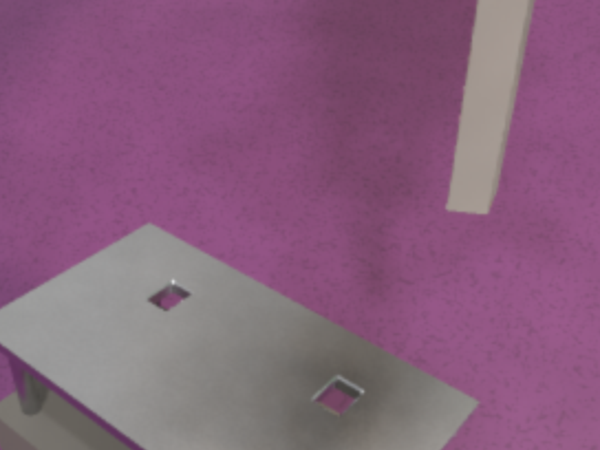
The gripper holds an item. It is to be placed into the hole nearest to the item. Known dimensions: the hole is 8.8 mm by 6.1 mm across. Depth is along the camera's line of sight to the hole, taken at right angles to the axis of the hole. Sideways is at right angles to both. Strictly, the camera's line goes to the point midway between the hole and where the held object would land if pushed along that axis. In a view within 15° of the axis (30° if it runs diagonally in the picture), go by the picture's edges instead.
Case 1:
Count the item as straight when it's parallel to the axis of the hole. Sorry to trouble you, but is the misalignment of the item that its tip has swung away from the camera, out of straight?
No
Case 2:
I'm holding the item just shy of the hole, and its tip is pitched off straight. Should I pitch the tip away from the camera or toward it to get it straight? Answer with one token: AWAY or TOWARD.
AWAY
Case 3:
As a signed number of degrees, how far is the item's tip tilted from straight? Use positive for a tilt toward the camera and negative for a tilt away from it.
+3°
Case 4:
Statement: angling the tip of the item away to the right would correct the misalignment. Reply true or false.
false
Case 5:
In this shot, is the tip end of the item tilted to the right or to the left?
It's tilted to the right.
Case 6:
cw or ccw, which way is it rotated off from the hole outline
ccw
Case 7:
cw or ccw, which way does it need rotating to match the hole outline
cw
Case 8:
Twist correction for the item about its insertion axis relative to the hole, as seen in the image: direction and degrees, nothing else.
clockwise 15°
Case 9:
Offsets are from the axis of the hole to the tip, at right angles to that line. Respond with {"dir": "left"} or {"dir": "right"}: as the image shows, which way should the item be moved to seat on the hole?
{"dir": "left"}
